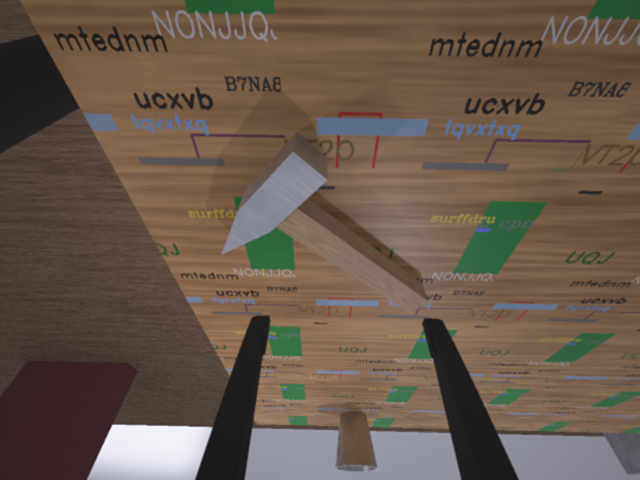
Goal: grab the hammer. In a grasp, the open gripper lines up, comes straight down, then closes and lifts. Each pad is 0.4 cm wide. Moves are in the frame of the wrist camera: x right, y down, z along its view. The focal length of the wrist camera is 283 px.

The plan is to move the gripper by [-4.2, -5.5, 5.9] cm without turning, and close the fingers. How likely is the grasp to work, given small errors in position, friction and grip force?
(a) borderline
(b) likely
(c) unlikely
a
